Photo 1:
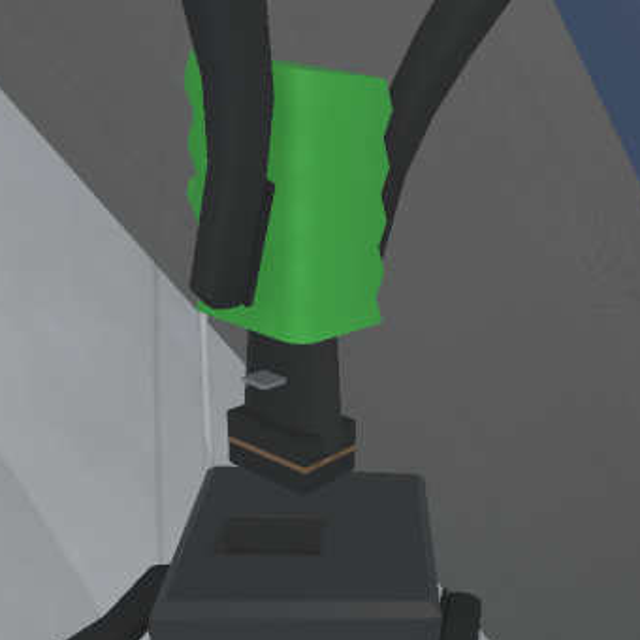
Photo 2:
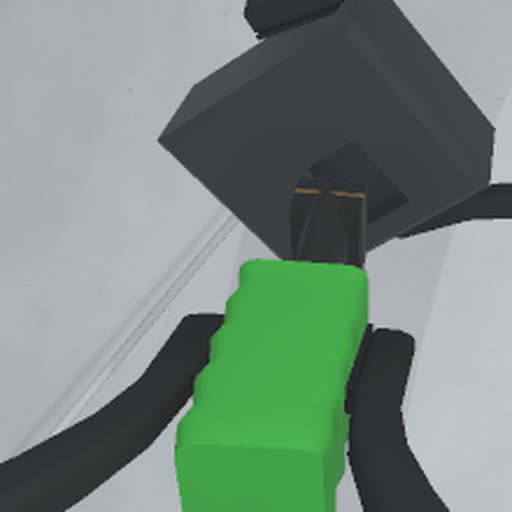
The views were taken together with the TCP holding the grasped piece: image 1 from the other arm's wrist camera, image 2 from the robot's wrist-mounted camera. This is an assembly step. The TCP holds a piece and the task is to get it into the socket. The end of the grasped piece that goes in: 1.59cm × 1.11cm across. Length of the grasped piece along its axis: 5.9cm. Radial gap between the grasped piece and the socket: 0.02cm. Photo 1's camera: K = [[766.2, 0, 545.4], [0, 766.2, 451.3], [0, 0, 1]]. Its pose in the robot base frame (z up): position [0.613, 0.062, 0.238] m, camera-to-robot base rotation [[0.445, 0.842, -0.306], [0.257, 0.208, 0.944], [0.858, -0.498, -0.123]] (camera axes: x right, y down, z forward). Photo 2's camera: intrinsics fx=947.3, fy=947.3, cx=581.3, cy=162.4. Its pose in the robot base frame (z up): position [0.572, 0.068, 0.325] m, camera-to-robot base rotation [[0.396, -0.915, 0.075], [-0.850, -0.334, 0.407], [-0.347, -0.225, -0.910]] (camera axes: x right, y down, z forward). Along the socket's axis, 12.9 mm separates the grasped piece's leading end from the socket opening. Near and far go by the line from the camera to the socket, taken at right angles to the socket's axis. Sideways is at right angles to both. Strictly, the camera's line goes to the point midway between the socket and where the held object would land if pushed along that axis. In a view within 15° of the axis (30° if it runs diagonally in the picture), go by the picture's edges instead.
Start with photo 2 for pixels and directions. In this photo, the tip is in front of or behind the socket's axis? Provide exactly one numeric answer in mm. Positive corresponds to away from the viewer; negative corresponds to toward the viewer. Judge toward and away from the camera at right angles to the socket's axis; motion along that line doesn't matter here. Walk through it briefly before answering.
Photo 2: tip at [335, 214], socket at [358, 186]
Photo 1: tip at [292, 467], socket at [271, 534]
Let g be the gap along the axis, d the offset away from photo 2's camera, and s the offset to the right in photo 2
s ≈ -2.5 mm
In photo 2 it looks 5.8 mm out along the axis: 0.59 g + 0.81 d + 0.01 s = 5.8
In photo 1 it looks 10.5 mm out along the axis: 0.84 g + 0.46 d - 0.27 s = 10.5
Solving: g = 12.9 mm, d = -2.2 mm
=> -2.2
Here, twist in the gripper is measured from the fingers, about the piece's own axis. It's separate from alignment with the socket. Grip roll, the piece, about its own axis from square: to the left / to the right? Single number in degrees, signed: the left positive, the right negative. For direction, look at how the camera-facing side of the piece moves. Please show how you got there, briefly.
Across its tip, its midline runs from [304, 212] to [365, 217]
Square in the fingers, that would run from [304, 212] to [365, 217]
So it's rolled about 0°
=> 0
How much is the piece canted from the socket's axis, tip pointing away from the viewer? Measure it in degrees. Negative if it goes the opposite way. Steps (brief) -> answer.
Tip at [335, 214]
50 mm back along its center line: [268, 443]
If it were straight, that would be at [262, 441]
The difference has a component of 0.0 px away from the viewer
At about 5.08 px/mm, that's 0.0 / 5.08 = 0.0 mm
Its back end leans asin(0.0 / 50) = 0° that way
=> 0
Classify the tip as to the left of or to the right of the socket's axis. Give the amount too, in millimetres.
2.5 mm left
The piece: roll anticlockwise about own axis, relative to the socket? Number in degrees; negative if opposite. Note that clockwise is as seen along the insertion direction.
-39
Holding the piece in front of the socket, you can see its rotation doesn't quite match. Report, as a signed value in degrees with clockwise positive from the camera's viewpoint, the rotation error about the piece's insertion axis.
+39 degrees
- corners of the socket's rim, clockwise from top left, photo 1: [224, 514], [323, 517], [319, 554], [212, 552]
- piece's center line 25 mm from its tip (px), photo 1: [292, 318]
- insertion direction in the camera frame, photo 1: [-0.15, 0.89, 0.42]
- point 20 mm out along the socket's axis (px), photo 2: [338, 253]
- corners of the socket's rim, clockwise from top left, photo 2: [306, 170], [354, 141], [409, 202], [362, 228]
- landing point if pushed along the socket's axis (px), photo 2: [348, 173]
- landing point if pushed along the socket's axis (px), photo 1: [291, 535]
